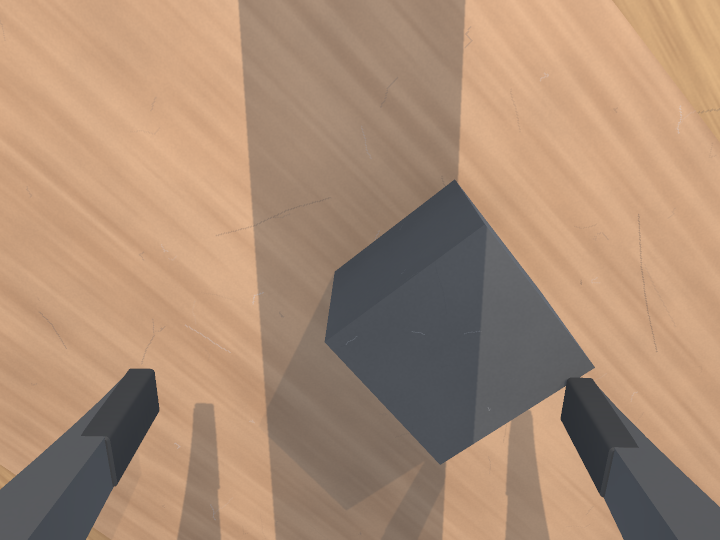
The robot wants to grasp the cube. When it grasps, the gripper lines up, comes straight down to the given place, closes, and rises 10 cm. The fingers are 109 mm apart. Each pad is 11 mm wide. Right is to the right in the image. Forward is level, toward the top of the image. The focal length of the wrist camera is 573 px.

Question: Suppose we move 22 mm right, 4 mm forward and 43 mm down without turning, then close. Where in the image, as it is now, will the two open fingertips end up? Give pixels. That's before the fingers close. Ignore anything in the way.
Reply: [265, 309] and [590, 315]

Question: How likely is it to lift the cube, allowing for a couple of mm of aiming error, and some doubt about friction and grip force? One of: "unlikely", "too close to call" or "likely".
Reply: too close to call

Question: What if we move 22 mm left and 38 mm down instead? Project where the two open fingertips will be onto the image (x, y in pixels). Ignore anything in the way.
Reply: [131, 325] and [460, 332]

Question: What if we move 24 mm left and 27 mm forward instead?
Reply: [49, 298] and [480, 306]
